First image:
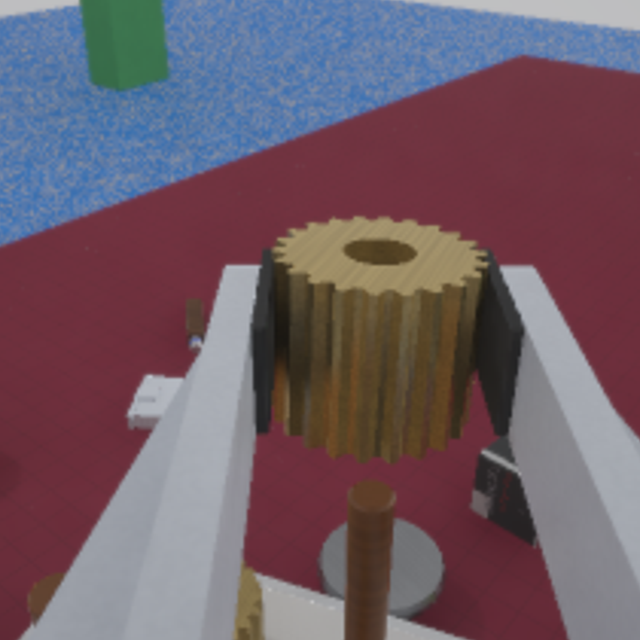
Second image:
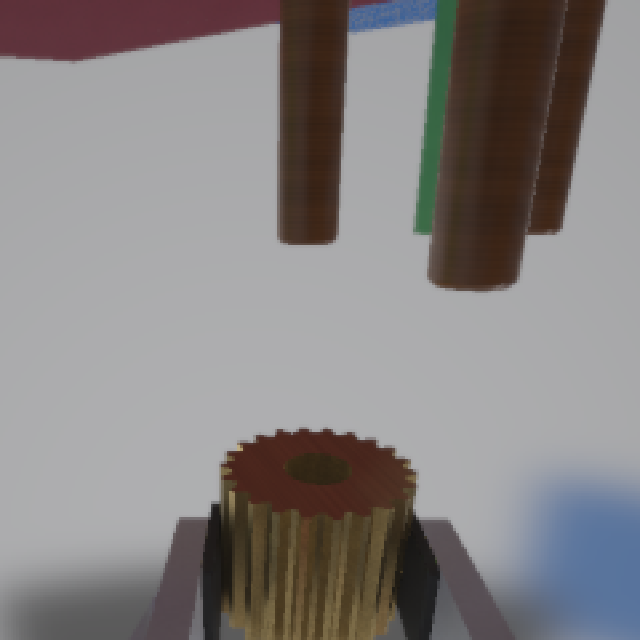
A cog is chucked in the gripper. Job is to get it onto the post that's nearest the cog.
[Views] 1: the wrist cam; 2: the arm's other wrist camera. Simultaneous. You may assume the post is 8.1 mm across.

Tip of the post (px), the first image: (371, 493)
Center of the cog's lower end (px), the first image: (369, 405)
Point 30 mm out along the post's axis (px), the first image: (378, 342)
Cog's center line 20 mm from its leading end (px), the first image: (378, 272)
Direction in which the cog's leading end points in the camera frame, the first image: [-0.03, 0.90, 0.43]
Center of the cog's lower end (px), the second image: (318, 468)
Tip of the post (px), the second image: (307, 242)
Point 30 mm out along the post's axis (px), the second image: (300, 453)
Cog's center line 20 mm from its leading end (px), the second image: (308, 584)
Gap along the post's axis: 27 mm
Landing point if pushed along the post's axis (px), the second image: (328, 254)
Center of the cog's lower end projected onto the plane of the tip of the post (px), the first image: (363, 547)
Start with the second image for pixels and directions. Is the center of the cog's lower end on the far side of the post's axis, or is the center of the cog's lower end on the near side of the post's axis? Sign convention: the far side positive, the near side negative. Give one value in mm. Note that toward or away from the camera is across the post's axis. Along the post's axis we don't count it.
-12
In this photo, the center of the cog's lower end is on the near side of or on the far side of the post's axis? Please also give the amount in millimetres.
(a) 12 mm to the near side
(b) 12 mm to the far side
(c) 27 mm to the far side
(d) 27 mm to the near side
a
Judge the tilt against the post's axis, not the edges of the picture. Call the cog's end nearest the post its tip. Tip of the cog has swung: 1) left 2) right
2
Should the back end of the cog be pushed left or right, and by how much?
Right, 2°
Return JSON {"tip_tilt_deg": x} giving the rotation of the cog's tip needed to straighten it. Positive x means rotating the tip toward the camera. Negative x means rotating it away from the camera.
{"tip_tilt_deg": -4}
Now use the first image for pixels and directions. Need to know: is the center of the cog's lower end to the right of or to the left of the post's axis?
Left
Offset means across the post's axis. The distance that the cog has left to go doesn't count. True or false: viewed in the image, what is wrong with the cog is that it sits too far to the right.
False
